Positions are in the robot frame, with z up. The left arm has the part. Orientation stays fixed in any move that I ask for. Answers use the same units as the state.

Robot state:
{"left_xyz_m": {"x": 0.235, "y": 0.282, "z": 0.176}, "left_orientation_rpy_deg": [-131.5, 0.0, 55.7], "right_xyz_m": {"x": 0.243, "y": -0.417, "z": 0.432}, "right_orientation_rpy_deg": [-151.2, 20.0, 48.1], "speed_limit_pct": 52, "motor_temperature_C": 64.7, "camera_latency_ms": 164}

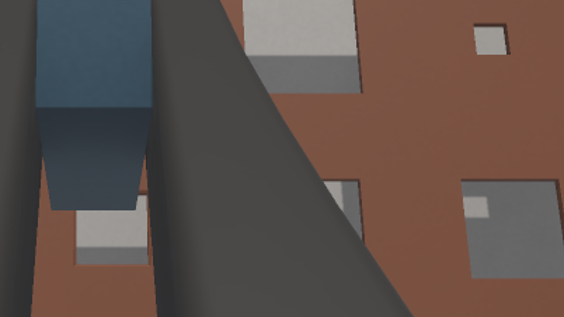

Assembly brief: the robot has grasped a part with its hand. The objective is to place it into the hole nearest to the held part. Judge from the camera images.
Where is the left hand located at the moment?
{"x": 0.235, "y": 0.282, "z": 0.176}
